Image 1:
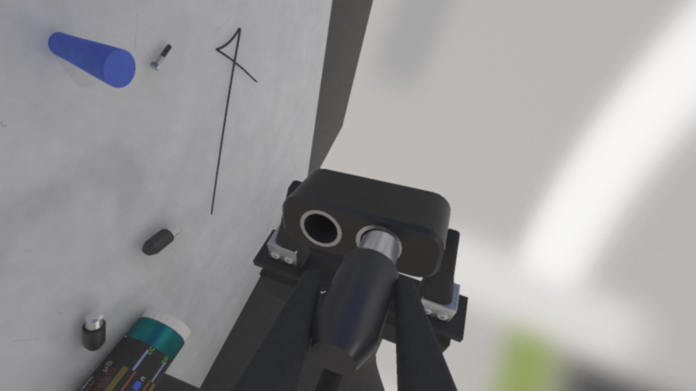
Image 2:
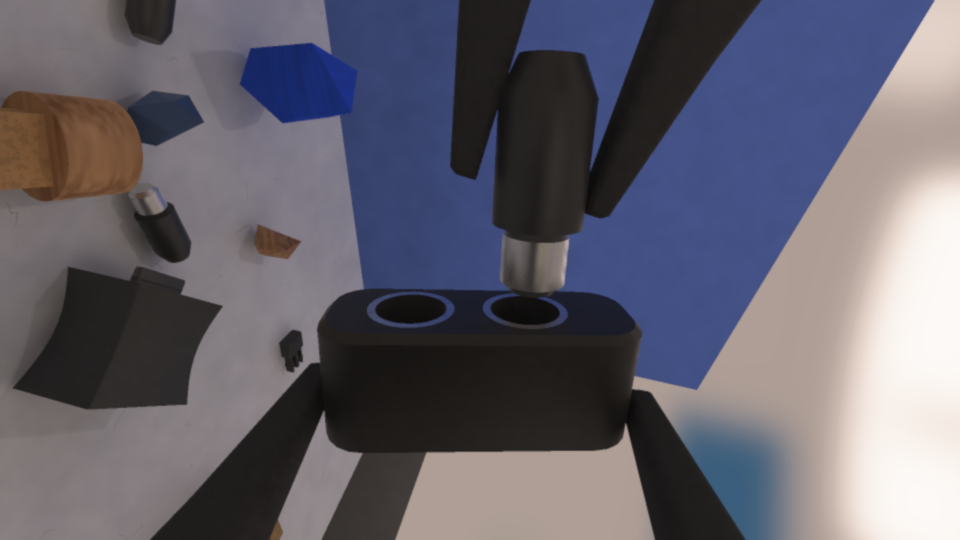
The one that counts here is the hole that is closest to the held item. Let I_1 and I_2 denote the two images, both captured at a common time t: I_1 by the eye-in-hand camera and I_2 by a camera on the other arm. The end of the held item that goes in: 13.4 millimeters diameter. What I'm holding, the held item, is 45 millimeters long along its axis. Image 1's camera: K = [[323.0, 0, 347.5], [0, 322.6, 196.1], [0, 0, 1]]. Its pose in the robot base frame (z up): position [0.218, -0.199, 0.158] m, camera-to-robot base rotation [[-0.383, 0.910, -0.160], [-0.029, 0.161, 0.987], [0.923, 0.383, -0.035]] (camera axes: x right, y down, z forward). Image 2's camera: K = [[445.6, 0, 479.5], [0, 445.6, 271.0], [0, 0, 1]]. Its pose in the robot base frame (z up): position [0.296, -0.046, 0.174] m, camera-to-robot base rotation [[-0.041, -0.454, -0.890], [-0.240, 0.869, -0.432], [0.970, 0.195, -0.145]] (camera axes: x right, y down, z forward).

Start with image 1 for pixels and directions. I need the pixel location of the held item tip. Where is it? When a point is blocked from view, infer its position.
(381, 242)

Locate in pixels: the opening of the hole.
(378, 244)

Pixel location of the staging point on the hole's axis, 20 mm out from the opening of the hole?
(361, 284)

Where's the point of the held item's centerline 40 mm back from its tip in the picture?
(340, 342)

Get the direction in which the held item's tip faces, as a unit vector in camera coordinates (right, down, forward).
[0.34, -0.51, 0.79]

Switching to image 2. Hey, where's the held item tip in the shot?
(531, 289)

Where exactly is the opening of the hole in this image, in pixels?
(524, 309)

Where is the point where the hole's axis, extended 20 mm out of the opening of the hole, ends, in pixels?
(533, 213)

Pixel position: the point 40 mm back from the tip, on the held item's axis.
(549, 83)

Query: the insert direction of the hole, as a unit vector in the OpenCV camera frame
[-0.04, 0.94, 0.33]

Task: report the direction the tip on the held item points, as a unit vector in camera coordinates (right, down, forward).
[-0.04, 0.94, 0.33]

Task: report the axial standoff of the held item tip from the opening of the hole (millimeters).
3.0 mm

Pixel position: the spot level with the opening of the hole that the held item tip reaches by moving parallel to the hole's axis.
(529, 302)

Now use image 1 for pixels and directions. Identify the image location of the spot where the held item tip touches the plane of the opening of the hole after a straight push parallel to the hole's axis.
(384, 237)

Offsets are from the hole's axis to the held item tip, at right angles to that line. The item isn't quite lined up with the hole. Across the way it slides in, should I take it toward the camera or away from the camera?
away

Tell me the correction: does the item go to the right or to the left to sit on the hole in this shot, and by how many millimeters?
To the left, 0.9 millimeters

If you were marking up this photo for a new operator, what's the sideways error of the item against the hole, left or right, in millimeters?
Right, 0.9 mm

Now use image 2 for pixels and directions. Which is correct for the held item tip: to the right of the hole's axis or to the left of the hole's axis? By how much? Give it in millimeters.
Right, 0.9 mm
